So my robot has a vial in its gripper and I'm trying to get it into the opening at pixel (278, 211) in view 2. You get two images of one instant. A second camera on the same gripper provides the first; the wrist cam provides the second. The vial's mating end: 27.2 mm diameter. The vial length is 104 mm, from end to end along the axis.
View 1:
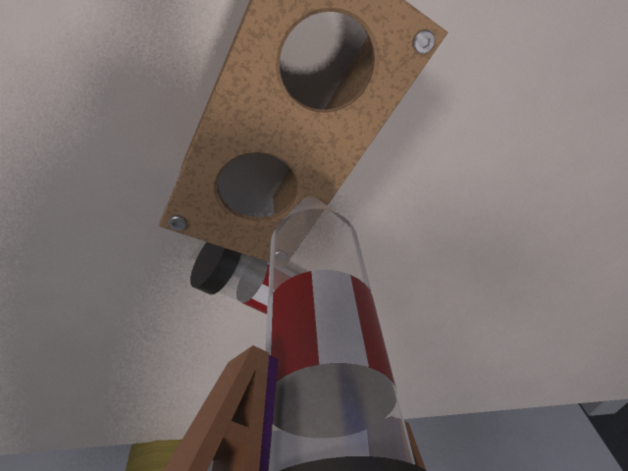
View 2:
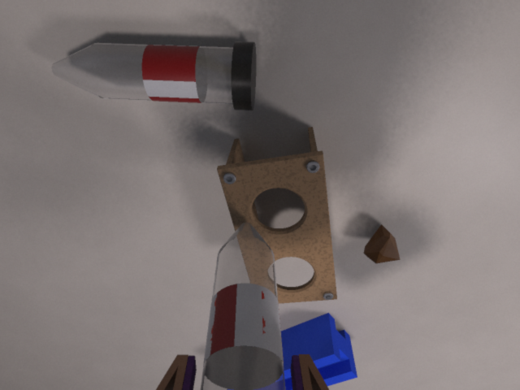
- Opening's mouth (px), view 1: [258, 191]
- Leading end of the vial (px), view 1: [310, 204]
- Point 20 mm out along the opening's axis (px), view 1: [259, 225]
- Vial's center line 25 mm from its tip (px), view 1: [314, 246]
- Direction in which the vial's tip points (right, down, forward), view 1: [-0.06, -0.59, 0.80]
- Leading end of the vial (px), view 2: [246, 227]
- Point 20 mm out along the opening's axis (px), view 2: [277, 236]
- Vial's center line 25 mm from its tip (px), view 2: [245, 260]
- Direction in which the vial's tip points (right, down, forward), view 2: [-0.02, -0.54, 0.84]
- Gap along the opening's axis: 3.6 mm
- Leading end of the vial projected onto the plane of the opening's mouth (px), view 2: [247, 223]
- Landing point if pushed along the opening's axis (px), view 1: [309, 198]
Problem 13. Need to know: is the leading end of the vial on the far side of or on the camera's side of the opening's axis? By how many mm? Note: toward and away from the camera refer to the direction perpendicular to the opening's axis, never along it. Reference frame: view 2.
9.7 mm to the far side
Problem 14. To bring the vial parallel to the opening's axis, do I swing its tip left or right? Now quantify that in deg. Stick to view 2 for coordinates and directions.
5° right
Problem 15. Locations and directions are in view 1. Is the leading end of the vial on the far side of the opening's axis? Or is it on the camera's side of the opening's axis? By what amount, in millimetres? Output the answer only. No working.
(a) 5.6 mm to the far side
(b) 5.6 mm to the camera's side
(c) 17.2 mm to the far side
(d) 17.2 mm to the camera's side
a
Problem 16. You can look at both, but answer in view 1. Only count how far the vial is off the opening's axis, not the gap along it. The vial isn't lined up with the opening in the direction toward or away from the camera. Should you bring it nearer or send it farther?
Nearer
